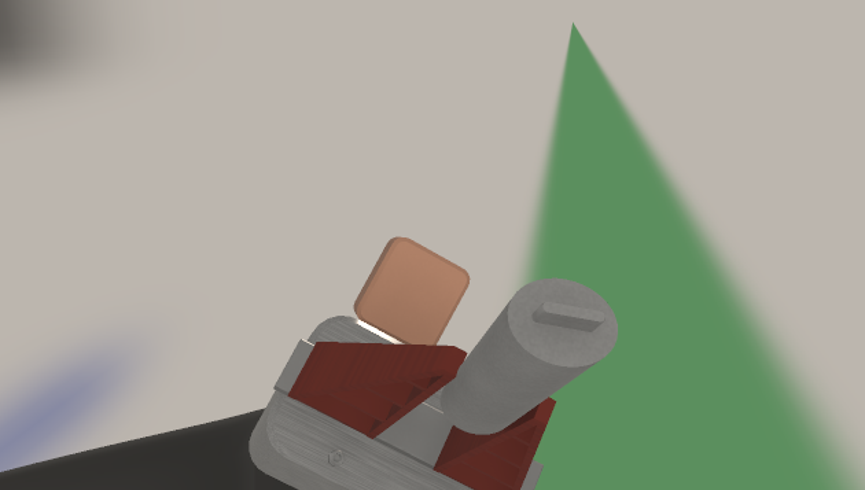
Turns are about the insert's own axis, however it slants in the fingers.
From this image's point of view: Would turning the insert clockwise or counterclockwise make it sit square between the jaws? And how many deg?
Clockwise, 18°
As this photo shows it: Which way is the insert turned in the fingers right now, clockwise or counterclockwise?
Counterclockwise
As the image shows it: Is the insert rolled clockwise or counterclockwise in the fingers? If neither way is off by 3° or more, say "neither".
Counterclockwise
